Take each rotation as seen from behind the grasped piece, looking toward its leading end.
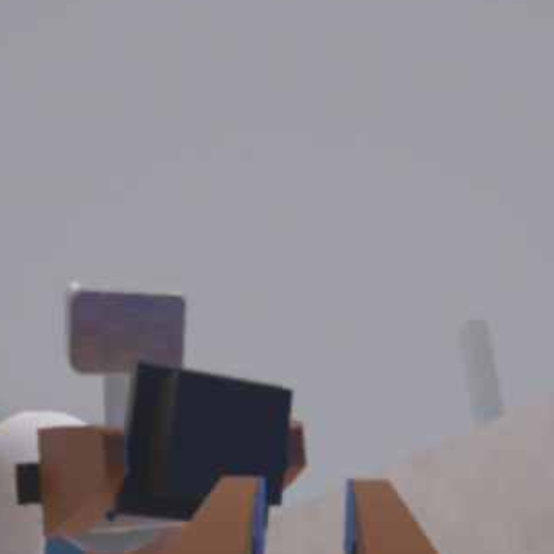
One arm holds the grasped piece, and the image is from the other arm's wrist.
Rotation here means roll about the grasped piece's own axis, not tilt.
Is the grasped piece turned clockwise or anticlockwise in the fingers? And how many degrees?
11° anticlockwise
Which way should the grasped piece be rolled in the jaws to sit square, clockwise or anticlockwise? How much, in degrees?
11° clockwise
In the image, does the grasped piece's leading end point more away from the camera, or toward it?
toward
